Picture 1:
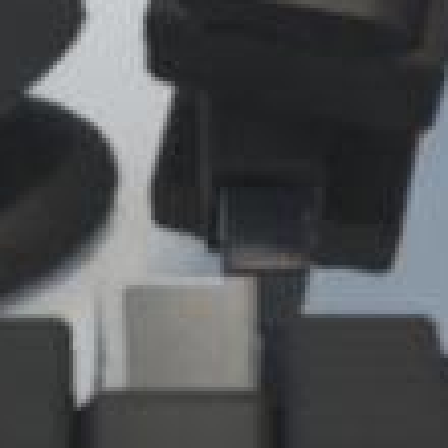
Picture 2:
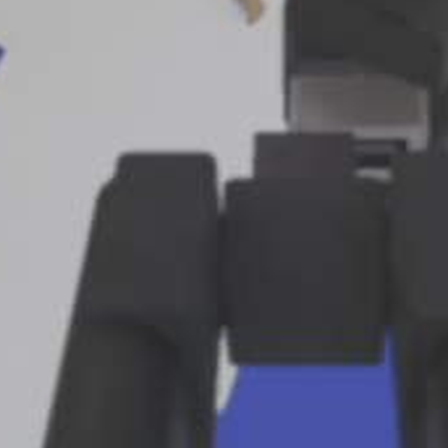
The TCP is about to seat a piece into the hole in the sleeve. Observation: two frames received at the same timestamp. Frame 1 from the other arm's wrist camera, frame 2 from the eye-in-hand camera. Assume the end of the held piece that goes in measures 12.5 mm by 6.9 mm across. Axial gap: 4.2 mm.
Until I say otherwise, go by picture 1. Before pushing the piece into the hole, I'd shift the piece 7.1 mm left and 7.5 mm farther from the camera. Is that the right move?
Not yet. That move goes the wrong way. Shift the piece 7.1 mm left and 7.5 mm closer to the camera. Then guide it straight in.
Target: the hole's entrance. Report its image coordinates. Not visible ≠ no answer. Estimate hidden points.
(176, 317)
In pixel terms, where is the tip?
(264, 299)
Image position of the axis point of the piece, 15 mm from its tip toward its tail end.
(259, 135)
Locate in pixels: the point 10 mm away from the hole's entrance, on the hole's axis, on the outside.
(175, 199)
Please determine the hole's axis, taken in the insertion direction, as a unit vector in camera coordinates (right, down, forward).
[0.01, 0.90, -0.44]
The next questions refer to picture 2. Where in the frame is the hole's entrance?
(359, 154)
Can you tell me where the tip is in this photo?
(303, 147)
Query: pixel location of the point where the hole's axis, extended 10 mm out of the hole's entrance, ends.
(362, 218)
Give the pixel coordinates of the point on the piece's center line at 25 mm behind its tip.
(305, 331)
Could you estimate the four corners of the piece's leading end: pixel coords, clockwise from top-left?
(252, 130), (354, 129), (353, 163), (254, 163)
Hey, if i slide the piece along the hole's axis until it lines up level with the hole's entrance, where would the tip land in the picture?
(303, 120)
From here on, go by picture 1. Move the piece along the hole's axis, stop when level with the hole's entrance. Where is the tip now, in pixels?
(265, 348)
